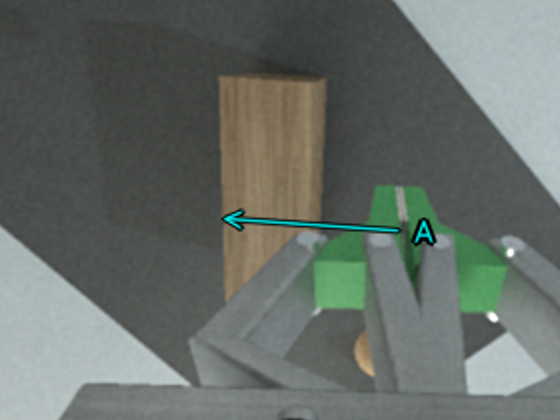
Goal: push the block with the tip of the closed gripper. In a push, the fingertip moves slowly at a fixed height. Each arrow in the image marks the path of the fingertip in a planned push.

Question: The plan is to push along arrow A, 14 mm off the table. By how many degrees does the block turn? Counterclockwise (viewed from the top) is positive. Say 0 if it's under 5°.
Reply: -61
